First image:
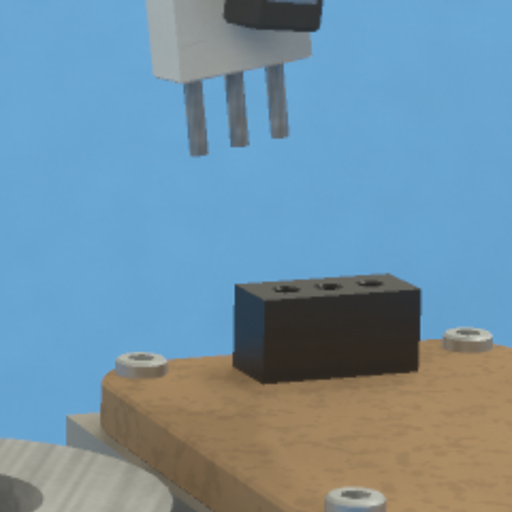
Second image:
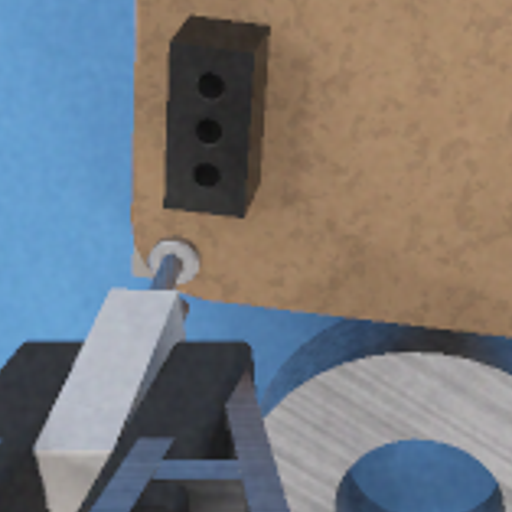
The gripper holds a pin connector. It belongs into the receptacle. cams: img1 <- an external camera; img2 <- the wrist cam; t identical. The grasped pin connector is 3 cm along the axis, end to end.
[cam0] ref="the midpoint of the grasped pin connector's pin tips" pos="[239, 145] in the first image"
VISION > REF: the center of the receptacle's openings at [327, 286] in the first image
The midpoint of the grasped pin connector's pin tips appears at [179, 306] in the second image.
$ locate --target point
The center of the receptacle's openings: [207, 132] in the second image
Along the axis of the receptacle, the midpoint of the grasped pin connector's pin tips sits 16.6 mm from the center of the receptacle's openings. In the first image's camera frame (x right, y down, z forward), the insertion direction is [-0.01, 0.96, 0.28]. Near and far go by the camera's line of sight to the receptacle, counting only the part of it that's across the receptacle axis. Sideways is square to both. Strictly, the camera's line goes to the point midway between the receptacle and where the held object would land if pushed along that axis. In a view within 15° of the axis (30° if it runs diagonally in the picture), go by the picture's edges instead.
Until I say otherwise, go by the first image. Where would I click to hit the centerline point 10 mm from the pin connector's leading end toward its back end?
[231, 54]

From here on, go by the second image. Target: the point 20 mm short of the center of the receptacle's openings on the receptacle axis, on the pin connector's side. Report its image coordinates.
[161, 213]

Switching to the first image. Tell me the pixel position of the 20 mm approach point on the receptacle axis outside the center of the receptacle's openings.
[333, 107]

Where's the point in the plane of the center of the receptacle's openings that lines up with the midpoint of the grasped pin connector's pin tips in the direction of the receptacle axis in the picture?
[236, 295]

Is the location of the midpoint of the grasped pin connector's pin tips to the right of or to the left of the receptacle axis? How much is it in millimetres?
left, 10 mm

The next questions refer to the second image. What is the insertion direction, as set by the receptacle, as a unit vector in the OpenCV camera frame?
[0.00, -0.41, 0.91]

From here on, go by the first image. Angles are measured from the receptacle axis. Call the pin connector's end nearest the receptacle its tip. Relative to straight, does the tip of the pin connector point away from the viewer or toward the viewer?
away

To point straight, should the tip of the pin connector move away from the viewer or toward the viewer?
toward

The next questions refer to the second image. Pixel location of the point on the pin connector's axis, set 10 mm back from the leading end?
[153, 370]

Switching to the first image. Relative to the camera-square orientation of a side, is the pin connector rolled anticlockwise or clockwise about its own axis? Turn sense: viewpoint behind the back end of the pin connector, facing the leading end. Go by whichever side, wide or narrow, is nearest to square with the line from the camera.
anticlockwise

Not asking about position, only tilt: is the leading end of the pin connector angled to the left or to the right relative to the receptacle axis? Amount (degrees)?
right, 6°

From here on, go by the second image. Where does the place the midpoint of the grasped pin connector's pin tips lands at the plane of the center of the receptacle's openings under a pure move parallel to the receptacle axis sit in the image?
[214, 232]

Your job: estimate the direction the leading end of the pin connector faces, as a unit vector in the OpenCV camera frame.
[0.02, -0.52, 0.86]

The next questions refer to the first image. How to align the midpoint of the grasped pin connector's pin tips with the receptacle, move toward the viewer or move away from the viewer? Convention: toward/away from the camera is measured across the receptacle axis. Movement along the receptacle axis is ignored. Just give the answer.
away

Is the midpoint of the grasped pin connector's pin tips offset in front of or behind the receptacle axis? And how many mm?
in front, 6 mm

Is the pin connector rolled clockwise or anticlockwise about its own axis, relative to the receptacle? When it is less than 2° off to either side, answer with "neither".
anticlockwise

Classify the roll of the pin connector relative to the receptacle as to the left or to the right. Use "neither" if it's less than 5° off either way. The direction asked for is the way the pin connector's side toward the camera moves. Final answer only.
right

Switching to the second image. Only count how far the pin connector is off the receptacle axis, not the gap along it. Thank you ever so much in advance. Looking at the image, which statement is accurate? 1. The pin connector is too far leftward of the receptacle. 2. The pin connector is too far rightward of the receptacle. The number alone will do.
2

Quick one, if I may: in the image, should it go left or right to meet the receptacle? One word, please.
left
